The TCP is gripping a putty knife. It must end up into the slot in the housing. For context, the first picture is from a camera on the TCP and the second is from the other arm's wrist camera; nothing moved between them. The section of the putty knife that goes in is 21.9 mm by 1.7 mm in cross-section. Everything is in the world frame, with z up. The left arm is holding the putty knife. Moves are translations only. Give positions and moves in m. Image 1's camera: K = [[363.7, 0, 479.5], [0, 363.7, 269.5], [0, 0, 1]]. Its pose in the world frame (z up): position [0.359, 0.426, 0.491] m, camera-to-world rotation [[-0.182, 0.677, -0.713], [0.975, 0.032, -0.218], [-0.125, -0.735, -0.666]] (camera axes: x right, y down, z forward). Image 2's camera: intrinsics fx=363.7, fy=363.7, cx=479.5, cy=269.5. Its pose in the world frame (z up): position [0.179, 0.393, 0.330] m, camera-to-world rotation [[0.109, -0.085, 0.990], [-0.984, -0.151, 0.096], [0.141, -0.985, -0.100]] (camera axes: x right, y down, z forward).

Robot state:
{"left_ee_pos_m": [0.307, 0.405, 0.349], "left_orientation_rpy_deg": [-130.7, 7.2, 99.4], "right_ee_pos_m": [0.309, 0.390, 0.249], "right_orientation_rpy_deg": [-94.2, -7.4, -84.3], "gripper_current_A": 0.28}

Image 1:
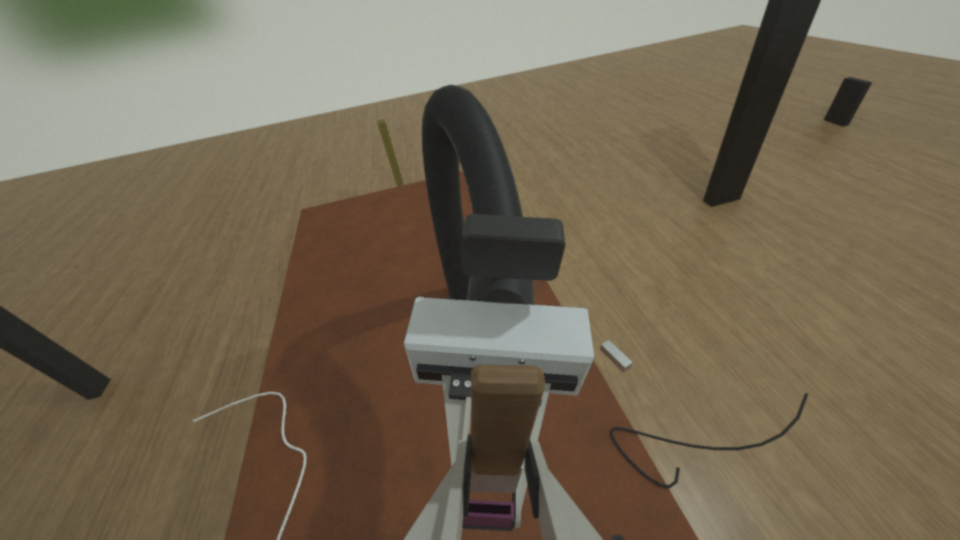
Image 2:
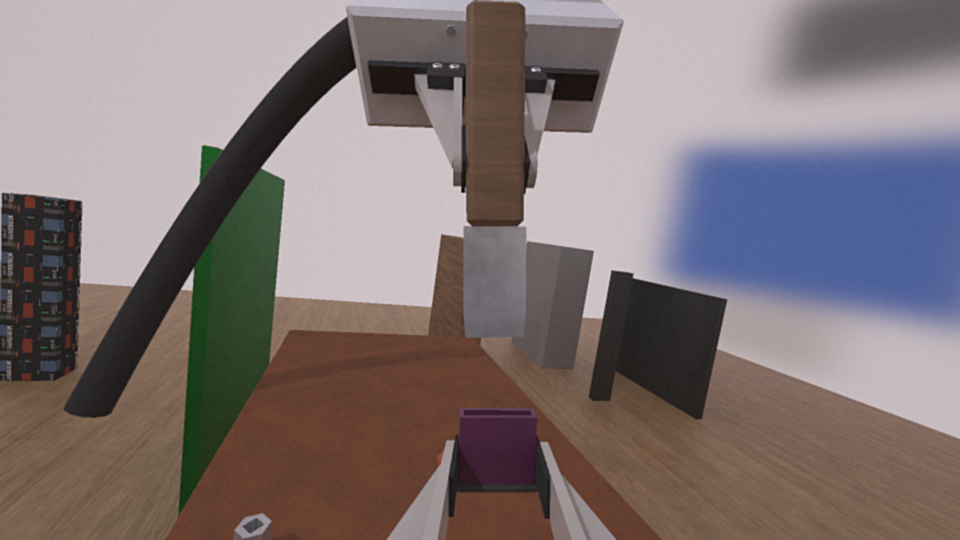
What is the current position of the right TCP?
[0.309, 0.390, 0.249]

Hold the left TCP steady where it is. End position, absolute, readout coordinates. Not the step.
[0.307, 0.405, 0.349]
